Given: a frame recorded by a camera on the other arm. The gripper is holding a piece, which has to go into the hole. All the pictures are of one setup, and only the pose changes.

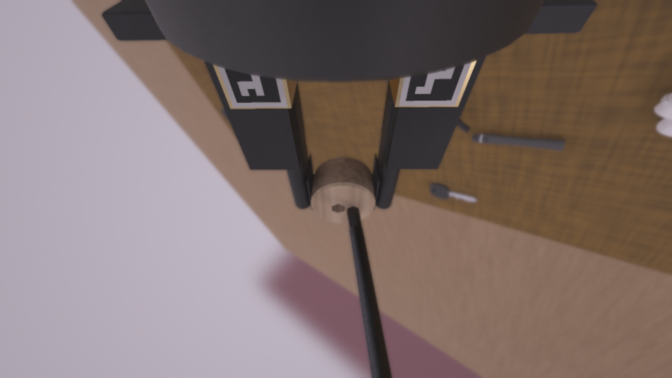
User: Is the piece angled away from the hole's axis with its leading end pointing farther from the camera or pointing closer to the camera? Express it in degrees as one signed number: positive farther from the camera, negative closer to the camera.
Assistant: -1

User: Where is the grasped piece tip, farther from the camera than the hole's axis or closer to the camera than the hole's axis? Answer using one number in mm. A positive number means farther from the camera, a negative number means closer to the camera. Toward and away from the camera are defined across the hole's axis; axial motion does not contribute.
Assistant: 0.3
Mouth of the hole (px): (338, 208)
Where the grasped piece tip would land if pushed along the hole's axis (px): (352, 208)
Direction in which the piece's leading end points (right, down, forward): [-0.10, -0.75, 0.66]

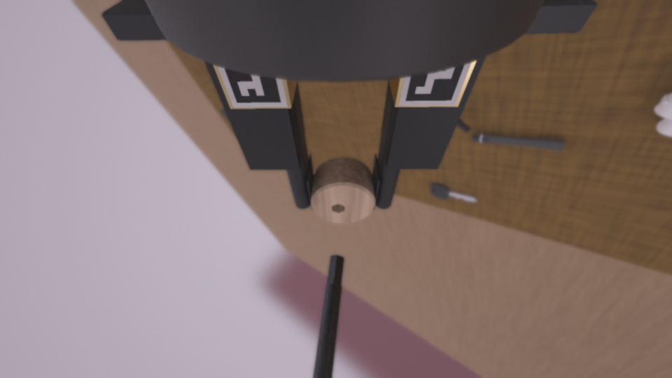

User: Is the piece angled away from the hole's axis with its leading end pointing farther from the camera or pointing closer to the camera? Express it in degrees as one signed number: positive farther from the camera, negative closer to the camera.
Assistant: -12

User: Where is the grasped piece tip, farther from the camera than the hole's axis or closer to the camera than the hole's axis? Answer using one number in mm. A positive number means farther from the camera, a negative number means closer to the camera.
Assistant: -1.4
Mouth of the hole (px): (338, 208)
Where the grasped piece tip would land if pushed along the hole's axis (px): (338, 206)
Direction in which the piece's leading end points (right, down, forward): [0.13, -0.85, 0.51]

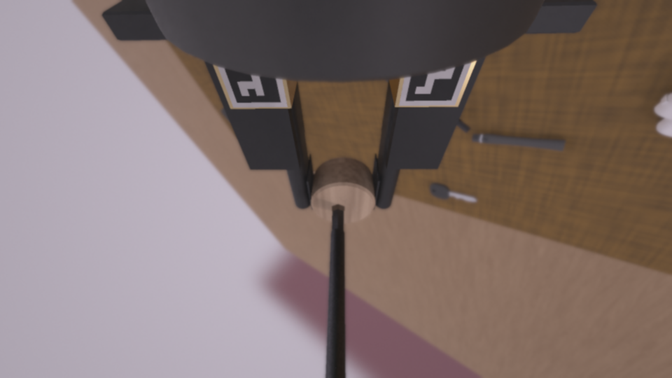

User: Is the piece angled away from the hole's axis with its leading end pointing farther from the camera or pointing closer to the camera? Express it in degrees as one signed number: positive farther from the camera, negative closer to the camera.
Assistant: 0

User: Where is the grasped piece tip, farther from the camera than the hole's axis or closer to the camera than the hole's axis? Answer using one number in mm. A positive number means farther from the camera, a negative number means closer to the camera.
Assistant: 0.0
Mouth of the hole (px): (338, 208)
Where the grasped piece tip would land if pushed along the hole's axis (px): (338, 208)
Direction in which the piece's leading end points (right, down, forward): [0.02, -0.74, 0.68]

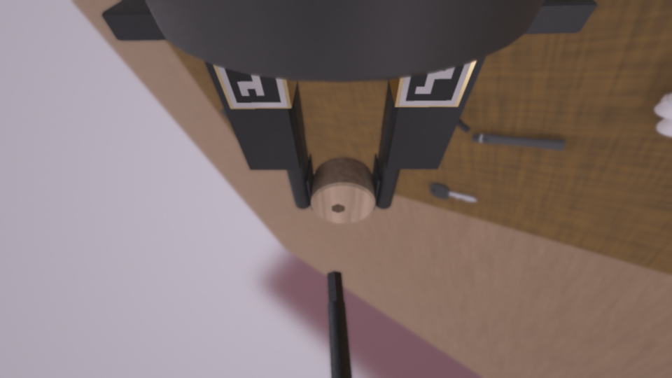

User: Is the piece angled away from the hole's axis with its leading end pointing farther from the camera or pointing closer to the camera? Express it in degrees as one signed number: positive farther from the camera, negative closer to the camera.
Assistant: 0

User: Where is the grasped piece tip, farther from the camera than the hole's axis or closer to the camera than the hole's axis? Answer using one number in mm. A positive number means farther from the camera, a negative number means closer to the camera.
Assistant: -1.2
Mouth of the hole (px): (338, 208)
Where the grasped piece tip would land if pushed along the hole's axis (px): (335, 206)
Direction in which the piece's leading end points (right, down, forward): [-0.07, -0.74, 0.67]

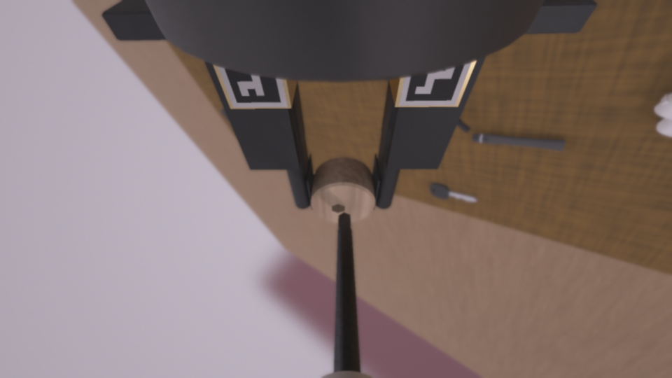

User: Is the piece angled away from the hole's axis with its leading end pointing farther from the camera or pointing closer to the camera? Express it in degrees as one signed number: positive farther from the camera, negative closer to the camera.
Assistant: 22

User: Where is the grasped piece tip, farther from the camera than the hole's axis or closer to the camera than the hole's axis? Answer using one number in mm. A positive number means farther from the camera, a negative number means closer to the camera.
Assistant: -0.1
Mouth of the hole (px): (338, 208)
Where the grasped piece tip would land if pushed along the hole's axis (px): (344, 208)
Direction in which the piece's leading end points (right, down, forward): [0.02, -0.43, 0.90]

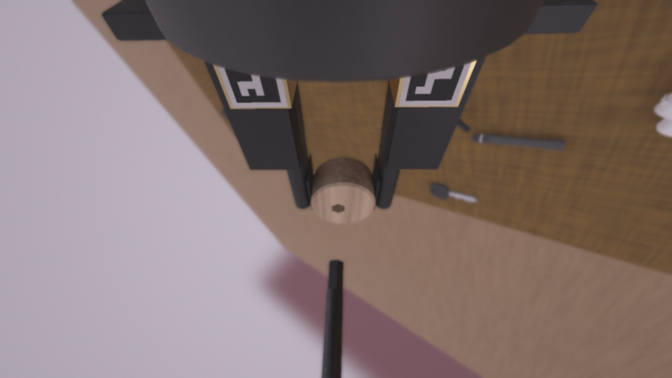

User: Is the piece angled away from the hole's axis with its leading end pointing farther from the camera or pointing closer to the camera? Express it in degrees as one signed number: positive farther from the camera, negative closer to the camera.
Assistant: -6

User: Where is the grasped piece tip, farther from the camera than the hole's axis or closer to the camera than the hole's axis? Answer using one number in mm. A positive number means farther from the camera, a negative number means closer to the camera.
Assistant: -1.2
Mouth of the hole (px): (338, 208)
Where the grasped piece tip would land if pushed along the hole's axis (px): (337, 206)
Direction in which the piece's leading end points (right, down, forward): [0.04, -0.80, 0.59]

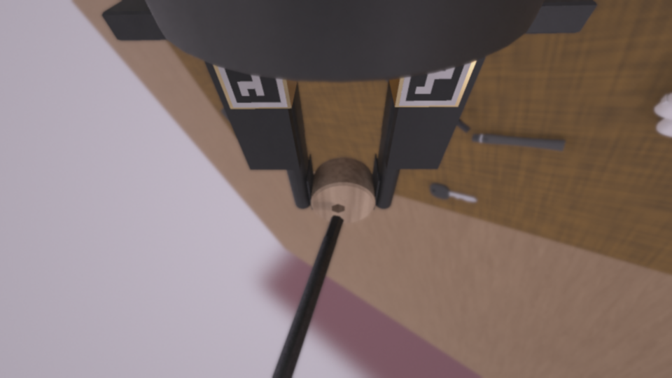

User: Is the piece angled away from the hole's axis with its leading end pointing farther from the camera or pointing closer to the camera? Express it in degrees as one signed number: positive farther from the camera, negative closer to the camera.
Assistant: -6

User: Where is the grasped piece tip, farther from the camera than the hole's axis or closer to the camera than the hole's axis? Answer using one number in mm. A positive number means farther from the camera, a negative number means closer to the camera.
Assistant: -0.2
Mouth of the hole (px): (338, 208)
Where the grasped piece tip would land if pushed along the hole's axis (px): (337, 208)
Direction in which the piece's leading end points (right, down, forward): [0.30, -0.77, 0.56]
